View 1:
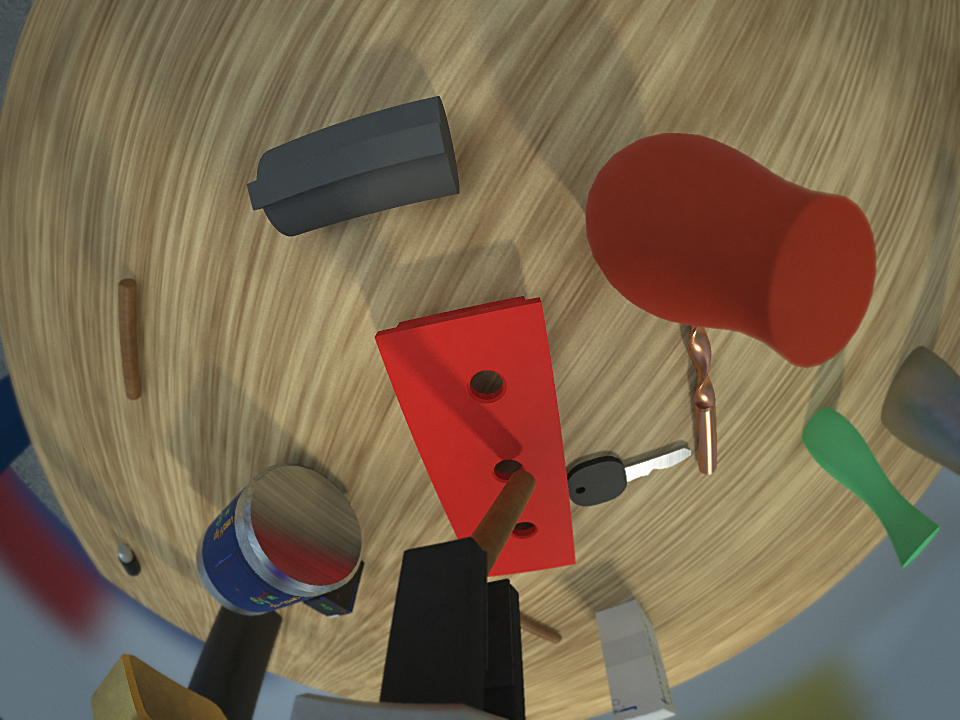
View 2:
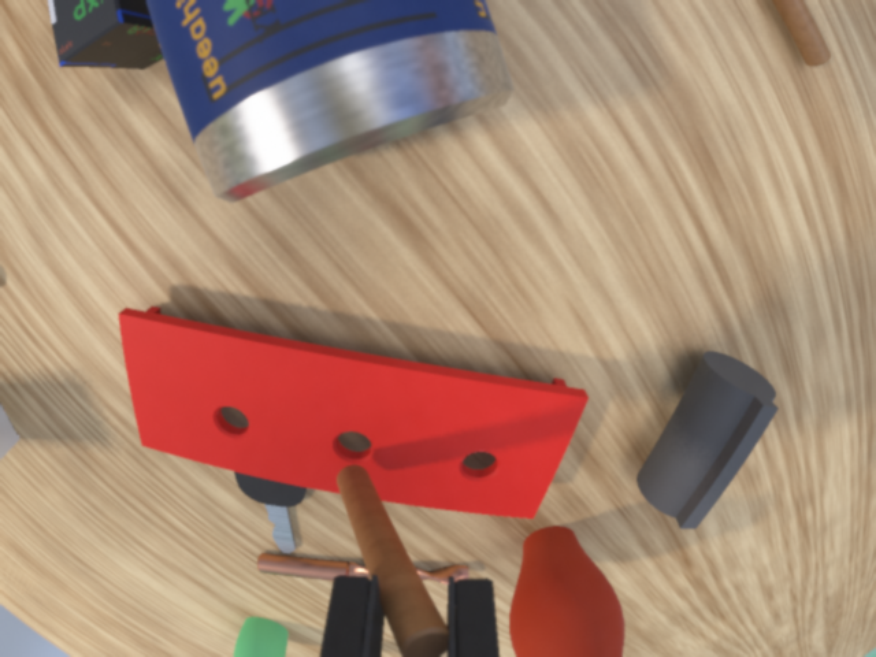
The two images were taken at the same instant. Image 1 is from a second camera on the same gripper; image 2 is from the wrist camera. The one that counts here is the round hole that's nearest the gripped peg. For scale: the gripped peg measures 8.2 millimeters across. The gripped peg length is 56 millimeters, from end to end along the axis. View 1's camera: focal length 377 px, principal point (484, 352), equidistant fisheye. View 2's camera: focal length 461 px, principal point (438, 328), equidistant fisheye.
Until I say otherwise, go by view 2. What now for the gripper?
Tilt the gripped peg's rear end 15.8° left and 20.1° away from the camera, pivoting on its leading end. Move the gripped peg 1.4 mm left and 4.4 mm toward the camera. Then push it straight in.
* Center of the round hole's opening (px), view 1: (508, 471)
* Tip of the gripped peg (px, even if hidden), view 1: (523, 481)
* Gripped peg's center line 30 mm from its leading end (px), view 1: (487, 541)
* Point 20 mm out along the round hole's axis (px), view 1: (511, 520)
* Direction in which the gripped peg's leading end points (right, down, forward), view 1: [0.37, -0.19, 0.91]
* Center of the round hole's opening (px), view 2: (353, 447)
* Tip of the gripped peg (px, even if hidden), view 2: (352, 478)
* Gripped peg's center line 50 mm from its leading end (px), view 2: (414, 620)
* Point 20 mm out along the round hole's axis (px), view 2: (340, 506)
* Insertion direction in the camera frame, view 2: [0.00, -0.44, 0.90]
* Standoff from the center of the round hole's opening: 6.4 mm
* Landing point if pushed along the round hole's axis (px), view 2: (356, 461)
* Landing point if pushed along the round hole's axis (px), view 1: (522, 466)
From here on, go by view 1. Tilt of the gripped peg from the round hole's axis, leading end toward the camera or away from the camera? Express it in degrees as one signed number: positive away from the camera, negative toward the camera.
16.2
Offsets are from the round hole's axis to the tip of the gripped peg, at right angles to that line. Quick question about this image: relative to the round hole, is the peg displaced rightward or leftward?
It's displaced rightward.
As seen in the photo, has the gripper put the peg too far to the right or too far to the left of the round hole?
It has put it too far to the right.
